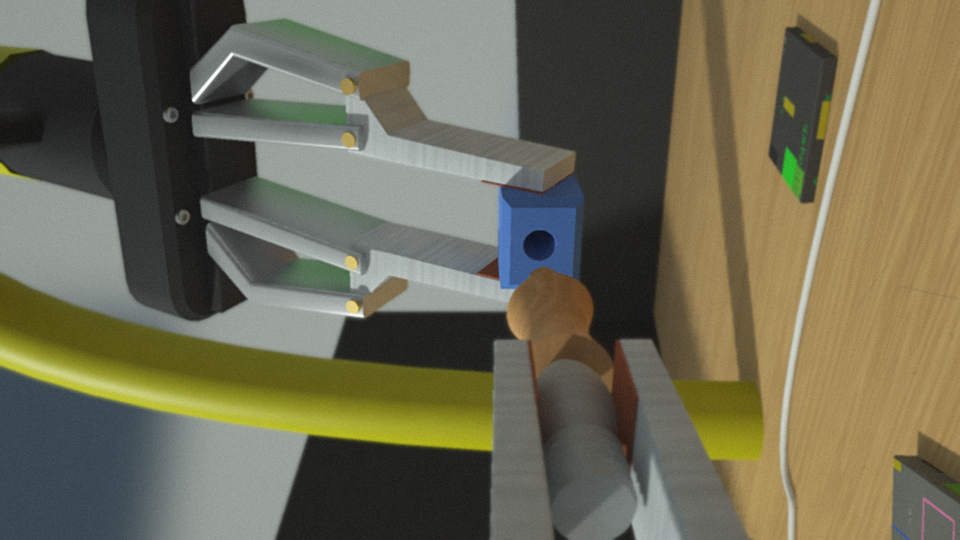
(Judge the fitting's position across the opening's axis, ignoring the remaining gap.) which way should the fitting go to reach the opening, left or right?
right
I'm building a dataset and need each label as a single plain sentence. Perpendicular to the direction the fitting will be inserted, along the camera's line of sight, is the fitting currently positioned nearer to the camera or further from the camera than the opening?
It is positioned further from the camera.
